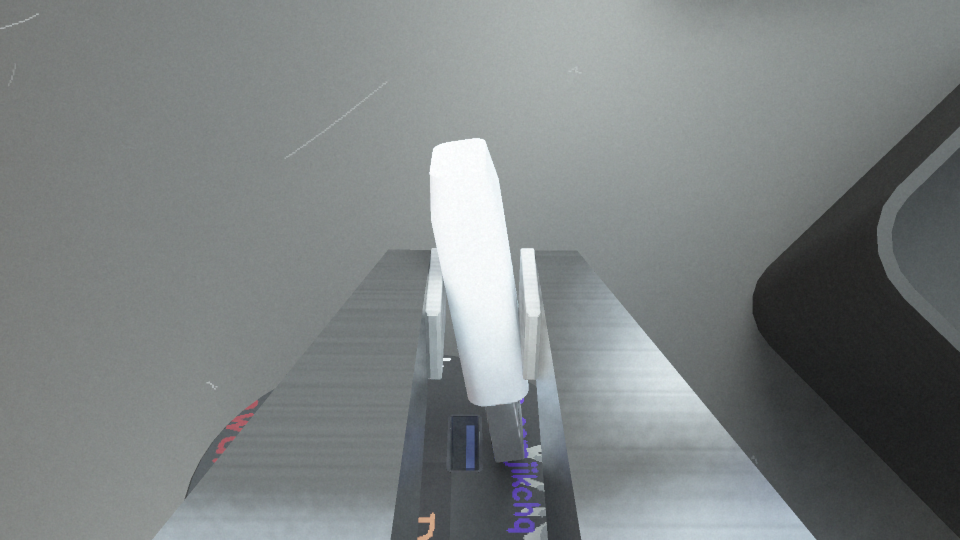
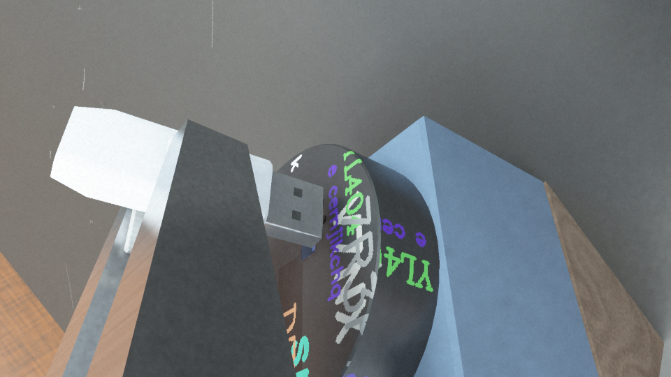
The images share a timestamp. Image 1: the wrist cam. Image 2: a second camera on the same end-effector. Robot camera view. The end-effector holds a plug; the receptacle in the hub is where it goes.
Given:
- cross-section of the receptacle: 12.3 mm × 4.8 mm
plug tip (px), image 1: [509, 435]
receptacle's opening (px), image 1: [464, 442]
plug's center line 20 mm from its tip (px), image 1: [490, 331]
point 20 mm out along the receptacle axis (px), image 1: [464, 342]
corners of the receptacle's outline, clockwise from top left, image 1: [450, 416], [479, 416], [480, 470], [448, 470]
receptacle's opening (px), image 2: [308, 230]
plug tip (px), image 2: [318, 217]
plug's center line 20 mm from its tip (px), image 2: [221, 188]
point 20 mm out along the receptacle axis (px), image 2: [222, 200]
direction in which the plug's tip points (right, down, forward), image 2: [0.88, 0.29, 0.38]
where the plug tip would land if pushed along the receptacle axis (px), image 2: [328, 221]
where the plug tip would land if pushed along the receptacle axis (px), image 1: [508, 447]
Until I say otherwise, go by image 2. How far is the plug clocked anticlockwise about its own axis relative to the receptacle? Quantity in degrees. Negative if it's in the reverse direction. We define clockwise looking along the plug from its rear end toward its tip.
0
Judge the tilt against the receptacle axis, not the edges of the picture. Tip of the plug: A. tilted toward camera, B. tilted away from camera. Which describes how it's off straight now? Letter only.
A
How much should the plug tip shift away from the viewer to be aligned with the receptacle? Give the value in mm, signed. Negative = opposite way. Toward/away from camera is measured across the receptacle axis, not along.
+6.3
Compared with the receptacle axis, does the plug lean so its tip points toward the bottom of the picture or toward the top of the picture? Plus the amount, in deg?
3° up
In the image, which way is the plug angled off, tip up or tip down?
Tip up
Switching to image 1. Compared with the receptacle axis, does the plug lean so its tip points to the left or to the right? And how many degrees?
9° right
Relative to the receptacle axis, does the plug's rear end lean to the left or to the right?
left
